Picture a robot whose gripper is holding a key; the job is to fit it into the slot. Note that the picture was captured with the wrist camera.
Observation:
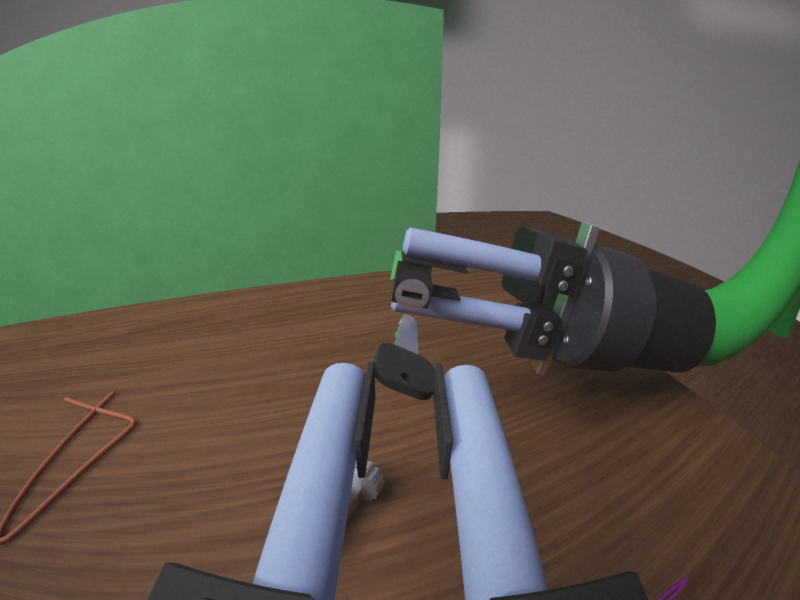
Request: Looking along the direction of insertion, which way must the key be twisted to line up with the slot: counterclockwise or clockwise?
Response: counterclockwise

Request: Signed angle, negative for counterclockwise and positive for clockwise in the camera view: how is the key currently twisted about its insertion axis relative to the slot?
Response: 14°

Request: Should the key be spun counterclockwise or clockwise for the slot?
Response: Counterclockwise

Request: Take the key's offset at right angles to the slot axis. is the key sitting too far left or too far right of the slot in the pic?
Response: too far left

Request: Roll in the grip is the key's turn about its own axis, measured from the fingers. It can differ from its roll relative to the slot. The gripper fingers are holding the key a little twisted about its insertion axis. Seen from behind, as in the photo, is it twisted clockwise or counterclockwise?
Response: Clockwise

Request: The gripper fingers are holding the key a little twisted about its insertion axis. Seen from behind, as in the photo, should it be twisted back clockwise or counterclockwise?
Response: Counterclockwise

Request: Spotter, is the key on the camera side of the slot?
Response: No

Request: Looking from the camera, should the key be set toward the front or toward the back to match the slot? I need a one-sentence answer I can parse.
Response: It should be set toward the front.

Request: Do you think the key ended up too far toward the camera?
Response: No
